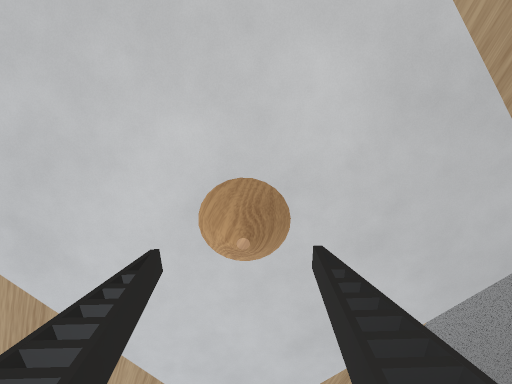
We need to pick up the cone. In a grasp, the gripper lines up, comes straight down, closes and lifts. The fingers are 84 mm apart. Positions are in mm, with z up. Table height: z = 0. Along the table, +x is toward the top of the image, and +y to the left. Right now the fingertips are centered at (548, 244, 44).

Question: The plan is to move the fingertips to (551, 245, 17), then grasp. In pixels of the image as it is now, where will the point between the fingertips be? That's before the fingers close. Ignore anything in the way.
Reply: (237, 229)

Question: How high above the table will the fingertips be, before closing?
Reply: 17 mm

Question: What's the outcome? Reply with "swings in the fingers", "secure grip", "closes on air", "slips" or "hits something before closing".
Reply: slips

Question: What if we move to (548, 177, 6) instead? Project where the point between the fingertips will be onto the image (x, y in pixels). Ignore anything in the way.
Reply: (335, 226)

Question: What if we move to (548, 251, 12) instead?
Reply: (229, 230)

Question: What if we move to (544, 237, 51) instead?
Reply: (249, 272)

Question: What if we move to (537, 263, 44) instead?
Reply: (203, 274)

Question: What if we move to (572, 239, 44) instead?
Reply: (244, 218)
